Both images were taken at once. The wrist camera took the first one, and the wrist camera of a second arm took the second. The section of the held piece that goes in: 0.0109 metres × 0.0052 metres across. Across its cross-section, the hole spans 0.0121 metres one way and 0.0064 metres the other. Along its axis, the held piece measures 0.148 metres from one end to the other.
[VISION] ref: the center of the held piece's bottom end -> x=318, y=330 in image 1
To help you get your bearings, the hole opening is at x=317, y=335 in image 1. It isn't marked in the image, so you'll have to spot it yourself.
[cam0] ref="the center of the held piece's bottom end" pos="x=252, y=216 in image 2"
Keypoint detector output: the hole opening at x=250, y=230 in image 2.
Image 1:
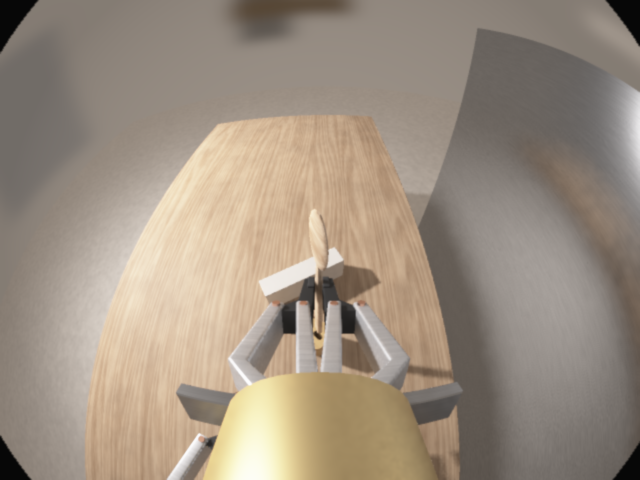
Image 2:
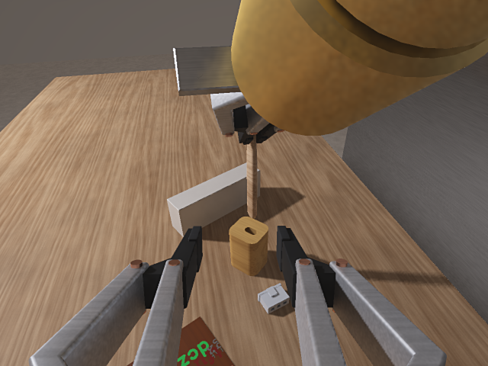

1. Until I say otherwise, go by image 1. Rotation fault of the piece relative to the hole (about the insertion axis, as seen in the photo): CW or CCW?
CW

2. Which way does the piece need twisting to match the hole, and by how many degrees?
Counterclockwise, 23°

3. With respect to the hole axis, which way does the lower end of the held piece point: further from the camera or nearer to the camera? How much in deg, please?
nearer, 6°

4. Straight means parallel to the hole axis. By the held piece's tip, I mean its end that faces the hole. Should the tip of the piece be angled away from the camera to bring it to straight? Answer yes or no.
yes

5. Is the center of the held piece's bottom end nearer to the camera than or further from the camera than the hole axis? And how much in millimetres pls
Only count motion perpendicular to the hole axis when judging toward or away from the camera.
further, 0.7 mm

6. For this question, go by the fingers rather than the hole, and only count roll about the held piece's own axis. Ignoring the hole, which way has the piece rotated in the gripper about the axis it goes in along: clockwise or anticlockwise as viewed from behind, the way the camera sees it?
anticlockwise

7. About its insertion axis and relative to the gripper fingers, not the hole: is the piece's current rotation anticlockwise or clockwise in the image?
anticlockwise

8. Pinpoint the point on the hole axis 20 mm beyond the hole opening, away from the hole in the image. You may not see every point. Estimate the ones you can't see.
x=317, y=330

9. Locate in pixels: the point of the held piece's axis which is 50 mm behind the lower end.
x=318, y=307

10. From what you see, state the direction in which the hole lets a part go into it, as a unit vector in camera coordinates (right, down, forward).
[0.01, 0.61, 0.79]

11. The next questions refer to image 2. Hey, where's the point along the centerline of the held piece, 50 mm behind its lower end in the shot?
x=251, y=164

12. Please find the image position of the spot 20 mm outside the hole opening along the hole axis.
x=250, y=214

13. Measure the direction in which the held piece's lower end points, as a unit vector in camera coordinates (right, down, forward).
[0.02, 0.87, 0.50]

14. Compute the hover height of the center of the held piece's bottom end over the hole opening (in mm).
16.2 mm

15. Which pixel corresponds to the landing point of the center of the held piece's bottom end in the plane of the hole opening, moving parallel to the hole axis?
x=252, y=230

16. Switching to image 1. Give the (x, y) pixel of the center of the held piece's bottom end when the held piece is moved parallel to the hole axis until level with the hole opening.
x=319, y=334
